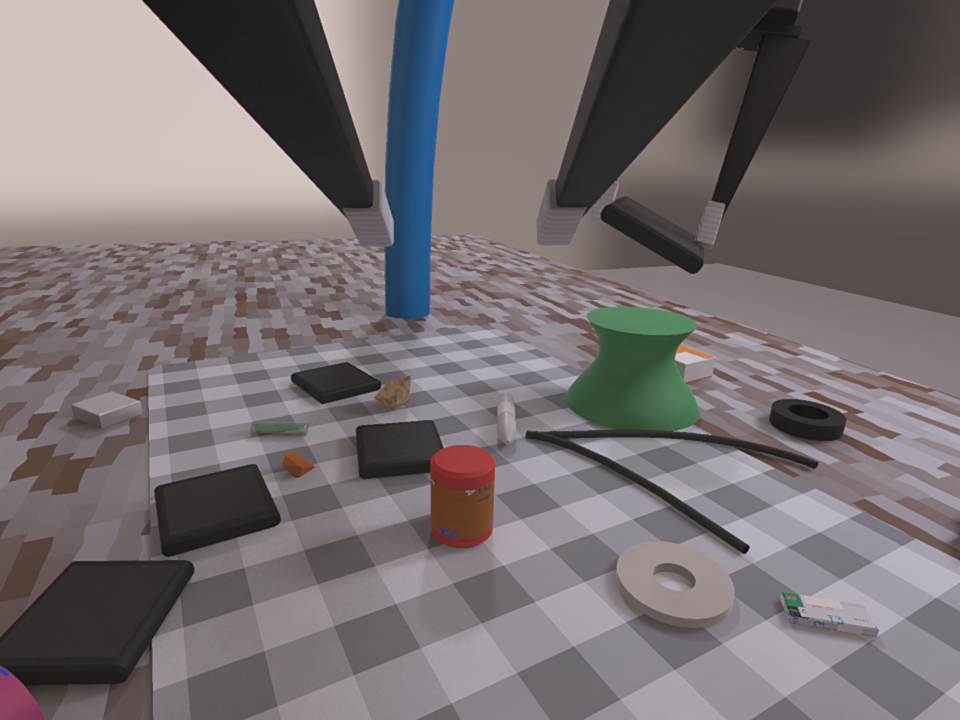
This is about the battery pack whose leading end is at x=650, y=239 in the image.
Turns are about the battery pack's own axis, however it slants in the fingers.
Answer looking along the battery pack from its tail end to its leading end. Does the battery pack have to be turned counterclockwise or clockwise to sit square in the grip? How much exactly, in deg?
Clockwise, 18°

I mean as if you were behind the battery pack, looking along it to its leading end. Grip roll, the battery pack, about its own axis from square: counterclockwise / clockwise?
Counterclockwise

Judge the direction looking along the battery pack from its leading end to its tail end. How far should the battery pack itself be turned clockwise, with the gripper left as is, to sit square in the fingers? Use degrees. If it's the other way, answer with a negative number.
-18

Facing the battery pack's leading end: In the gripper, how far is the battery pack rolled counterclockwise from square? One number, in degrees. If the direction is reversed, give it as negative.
-18
